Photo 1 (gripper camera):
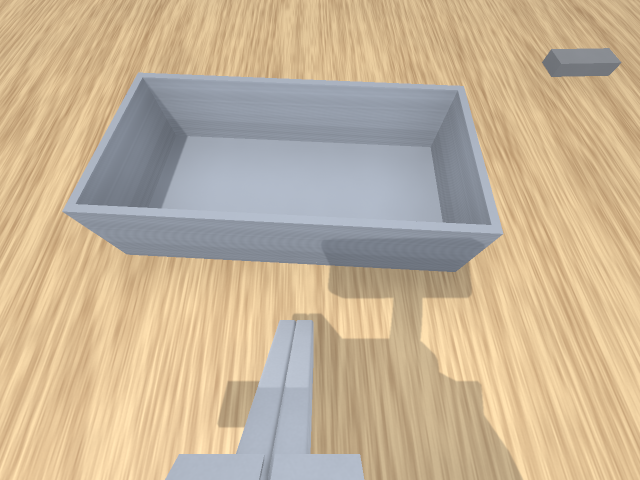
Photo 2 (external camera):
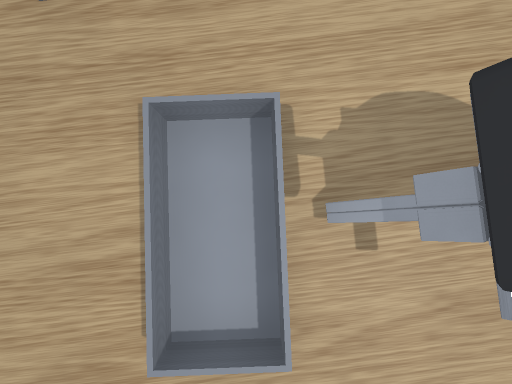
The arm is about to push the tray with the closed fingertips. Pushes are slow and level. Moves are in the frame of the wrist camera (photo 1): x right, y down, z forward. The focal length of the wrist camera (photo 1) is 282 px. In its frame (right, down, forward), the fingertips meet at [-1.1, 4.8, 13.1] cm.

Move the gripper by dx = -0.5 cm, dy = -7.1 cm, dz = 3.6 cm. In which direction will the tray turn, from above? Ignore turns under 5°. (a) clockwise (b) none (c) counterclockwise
b

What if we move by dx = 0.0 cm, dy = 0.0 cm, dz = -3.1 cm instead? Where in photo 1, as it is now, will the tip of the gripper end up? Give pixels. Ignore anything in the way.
[289, 374]

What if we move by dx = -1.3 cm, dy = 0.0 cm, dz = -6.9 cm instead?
[212, 456]

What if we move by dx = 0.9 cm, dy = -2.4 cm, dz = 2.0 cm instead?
[316, 283]
